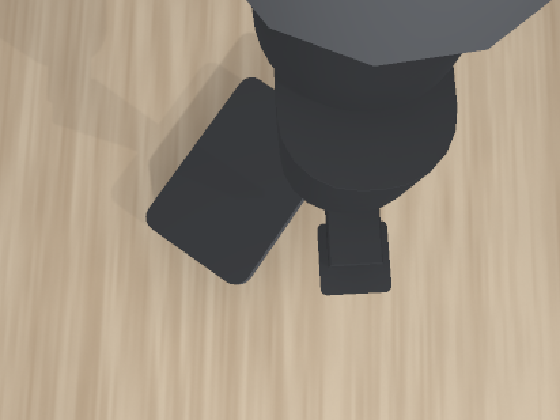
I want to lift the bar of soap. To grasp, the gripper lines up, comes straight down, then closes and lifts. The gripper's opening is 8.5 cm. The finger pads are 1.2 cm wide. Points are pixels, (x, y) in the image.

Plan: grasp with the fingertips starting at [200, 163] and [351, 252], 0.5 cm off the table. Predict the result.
A finger hits the bar of soap on the way in.
